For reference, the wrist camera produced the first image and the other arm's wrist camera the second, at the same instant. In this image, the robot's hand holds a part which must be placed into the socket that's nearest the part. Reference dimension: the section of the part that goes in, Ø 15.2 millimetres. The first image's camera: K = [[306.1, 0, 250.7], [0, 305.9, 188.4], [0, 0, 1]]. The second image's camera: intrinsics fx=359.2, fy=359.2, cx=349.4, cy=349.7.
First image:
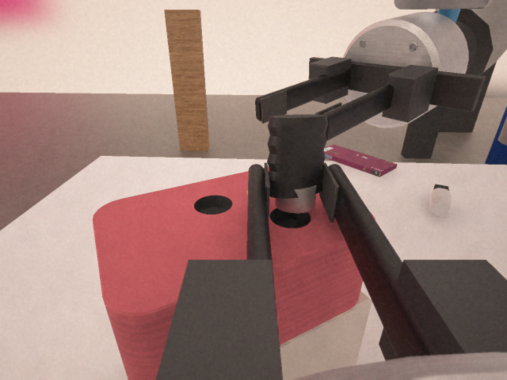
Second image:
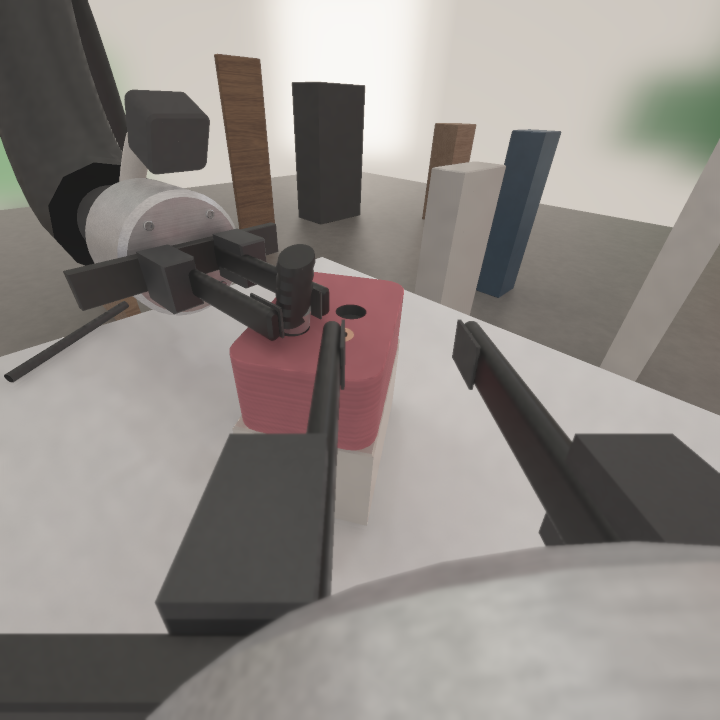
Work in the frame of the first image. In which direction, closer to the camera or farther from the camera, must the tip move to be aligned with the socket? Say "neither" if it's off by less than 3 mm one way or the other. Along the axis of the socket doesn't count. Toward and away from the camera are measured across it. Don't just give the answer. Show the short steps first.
The first image: tip at (294, 205), socket at (290, 216)
The second image: tip at (292, 323), socket at (292, 327)
Let g be the gap along the axis, d the offset away from the first image's camera, and s the offset to the right in the first image
s ≈ 1.4 mm
In the first image it looks 4.2 mm out along the axis: 0.84 g + 0.54 d = 4.2
In the second image it looks 1.6 mm out along the axis: 0.86 g - 0.44 d - 0.26 s = 1.6
Solving: g = 3.5 mm, d = 2.4 mm
So: neither
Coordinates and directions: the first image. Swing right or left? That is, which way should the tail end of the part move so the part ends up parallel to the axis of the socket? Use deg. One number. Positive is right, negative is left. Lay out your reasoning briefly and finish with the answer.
Tip at (294, 205)
30 mm back along its center line: (298, 125)
If it were straight, that would be at (300, 128)
The difference has a component of 2.4 px left
At about 2.95 px/mm, that's 2.4 / 2.95 = 0.8 mm
Its tail end leans asin(0.8 / 30) = 2° that way, so its tip points right
So: 2
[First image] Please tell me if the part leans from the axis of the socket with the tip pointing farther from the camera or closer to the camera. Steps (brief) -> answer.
Tip at (294, 205)
30 mm back along its center line: (298, 125)
If it were straight, that would be at (300, 128)
The difference has a component of 4.2 px farther from the camera
At about 0.82 px/mm, that's 4.2 / 0.82 = 5.1 mm
Its tail end leans asin(5.1 / 30) = 10° that way, so its tip points closer to the camera
So: closer
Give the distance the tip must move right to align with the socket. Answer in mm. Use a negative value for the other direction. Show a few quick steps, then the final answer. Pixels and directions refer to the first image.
Tip at (294, 205), socket at (290, 216)
Gap along the axis ≈ 3.5 mm
Pushed straight in, it lands at (294, 213)
Its miss has a component of 3.7 px right
Scale that way ≈ 2.64 px/mm
Offset = 3.7 / 2.64 = 1.4 mm
So: -1.4
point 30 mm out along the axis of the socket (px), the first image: (295, 140)
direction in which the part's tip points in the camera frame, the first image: [0.00, 0.95, 0.30]
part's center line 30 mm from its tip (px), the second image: (296, 263)
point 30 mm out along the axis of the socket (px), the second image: (288, 264)
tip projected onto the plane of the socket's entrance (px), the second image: (293, 330)
